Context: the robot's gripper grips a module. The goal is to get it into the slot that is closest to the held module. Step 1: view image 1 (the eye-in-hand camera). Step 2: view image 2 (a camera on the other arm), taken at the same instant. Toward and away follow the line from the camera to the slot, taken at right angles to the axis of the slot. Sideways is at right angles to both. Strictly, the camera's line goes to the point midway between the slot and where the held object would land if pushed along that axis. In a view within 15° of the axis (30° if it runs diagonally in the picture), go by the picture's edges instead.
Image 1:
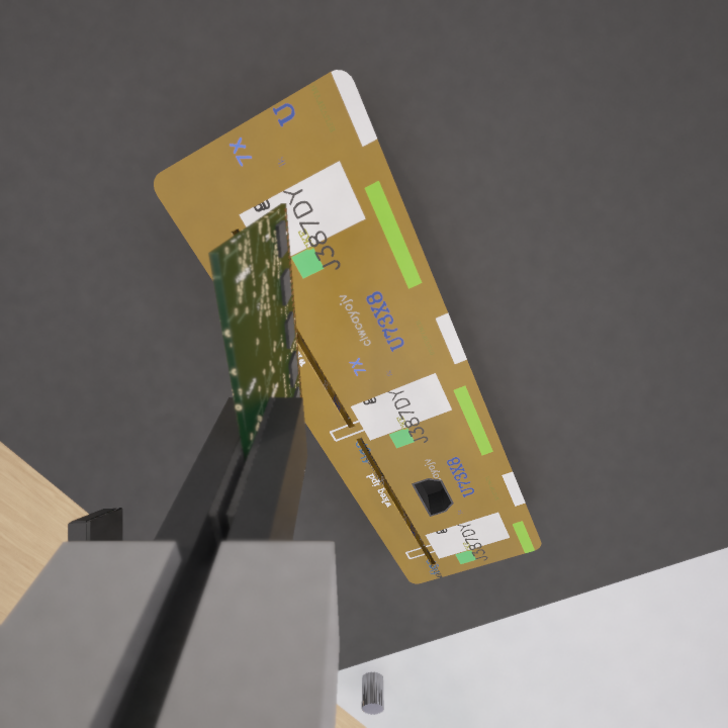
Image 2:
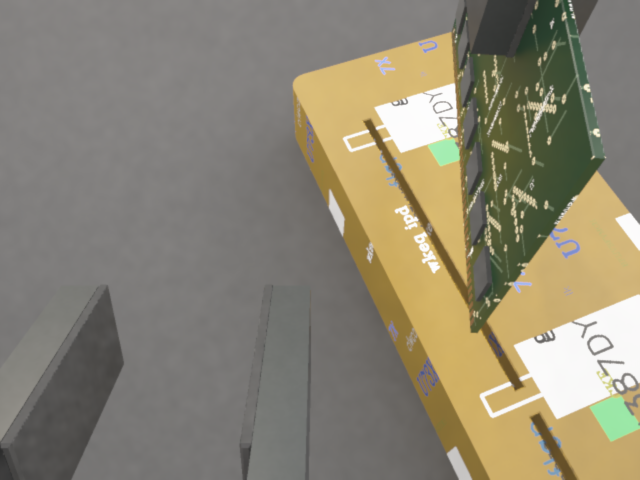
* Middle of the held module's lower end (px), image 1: (296, 349)
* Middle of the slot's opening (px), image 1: (300, 340)
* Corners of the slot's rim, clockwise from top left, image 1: (233, 235), (239, 232), (353, 424), (347, 426)
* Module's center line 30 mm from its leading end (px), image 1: (281, 393)
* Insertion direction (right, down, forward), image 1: [0.01, -0.46, 0.89]
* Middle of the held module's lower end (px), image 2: (462, 160)
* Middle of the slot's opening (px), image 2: (433, 236)
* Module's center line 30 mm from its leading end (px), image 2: (492, 80)
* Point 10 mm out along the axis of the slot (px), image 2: (439, 219)
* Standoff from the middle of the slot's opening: 27 mm
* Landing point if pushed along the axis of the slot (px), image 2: (443, 213)
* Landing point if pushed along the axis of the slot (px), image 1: (306, 321)
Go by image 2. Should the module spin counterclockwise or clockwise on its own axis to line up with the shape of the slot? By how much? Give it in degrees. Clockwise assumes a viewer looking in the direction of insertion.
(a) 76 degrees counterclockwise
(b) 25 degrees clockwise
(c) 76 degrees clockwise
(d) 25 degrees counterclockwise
d
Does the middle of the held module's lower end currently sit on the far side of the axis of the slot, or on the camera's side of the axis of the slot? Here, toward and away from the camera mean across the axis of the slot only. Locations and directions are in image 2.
Far side
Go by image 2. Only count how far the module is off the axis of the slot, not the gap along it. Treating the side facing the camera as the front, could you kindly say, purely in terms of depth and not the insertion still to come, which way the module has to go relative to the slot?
Toward the front
